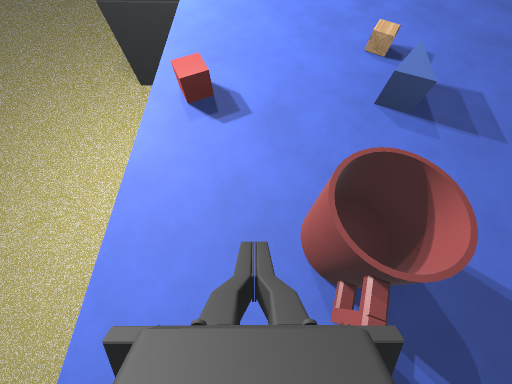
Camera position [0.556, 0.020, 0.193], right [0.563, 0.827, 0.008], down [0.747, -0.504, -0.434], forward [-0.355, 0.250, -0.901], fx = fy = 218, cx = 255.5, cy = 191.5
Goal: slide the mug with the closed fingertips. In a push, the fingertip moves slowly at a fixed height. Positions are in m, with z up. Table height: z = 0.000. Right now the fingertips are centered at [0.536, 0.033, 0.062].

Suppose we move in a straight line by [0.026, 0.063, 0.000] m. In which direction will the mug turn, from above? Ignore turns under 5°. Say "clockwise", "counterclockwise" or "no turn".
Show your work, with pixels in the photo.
The push goes from [254, 252] to [361, 230].
In the photo, it goes mostly right.
The center of mass is at [361, 236]. Projected to the push's height, it's at [380, 225].
The push's line passes through the center of mass.
Pushing right, through the center of mass, slides it with almost no turn.
Answer: no turn
